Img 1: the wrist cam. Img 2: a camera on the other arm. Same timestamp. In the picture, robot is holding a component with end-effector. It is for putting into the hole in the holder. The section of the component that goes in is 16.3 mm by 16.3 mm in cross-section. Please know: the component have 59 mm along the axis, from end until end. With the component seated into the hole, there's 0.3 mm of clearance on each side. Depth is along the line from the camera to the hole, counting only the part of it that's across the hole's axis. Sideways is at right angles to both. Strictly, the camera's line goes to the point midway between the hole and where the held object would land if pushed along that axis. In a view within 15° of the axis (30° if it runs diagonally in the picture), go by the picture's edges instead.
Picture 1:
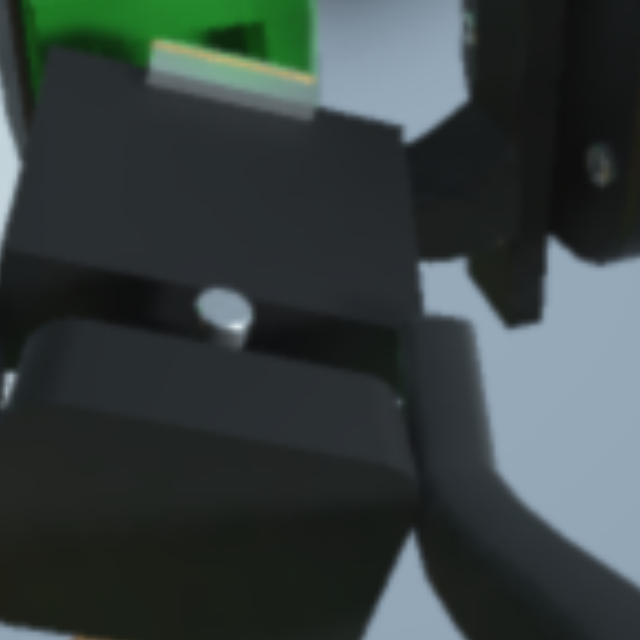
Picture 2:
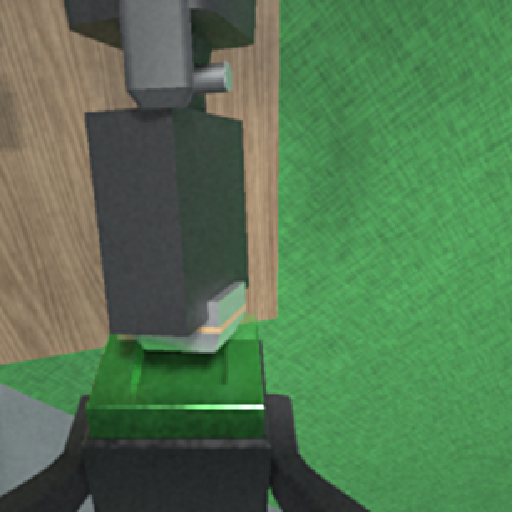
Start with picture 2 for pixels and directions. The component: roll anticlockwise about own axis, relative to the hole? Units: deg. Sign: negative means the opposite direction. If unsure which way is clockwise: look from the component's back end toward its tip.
-16.2

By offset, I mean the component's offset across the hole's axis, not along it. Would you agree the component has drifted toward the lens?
Yes

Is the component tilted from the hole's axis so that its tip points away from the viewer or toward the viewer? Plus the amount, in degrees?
17.2 degrees toward

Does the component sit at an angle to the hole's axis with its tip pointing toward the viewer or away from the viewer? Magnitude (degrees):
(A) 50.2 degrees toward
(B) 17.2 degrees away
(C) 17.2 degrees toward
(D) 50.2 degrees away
C

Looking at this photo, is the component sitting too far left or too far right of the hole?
It's sitting too far right.

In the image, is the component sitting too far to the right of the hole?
Yes

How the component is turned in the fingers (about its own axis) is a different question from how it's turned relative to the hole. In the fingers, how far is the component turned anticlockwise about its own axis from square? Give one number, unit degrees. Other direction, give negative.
-16.2

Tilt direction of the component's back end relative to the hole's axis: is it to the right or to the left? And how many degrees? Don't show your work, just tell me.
1.4 degrees left

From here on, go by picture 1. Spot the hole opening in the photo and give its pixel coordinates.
(187, 108)

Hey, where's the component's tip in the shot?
(217, 106)

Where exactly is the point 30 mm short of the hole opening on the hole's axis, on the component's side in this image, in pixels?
(265, 261)

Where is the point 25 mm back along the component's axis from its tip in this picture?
(207, 254)

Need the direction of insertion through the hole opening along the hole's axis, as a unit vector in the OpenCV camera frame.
[-0.31, -0.50, 0.81]

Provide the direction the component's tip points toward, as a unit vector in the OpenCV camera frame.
[-0.02, -0.57, 0.82]

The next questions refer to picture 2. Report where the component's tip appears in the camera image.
(191, 339)

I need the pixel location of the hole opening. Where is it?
(180, 354)

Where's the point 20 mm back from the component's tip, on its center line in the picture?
(183, 228)

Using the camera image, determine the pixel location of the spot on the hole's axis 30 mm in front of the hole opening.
(171, 203)

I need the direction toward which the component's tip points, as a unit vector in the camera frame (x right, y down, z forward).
[0.05, 0.95, 0.30]

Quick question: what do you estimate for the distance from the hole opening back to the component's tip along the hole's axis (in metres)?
0.0049

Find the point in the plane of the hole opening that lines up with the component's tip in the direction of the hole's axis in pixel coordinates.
(192, 361)

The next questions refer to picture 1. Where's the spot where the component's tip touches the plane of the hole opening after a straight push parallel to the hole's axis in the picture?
(205, 85)
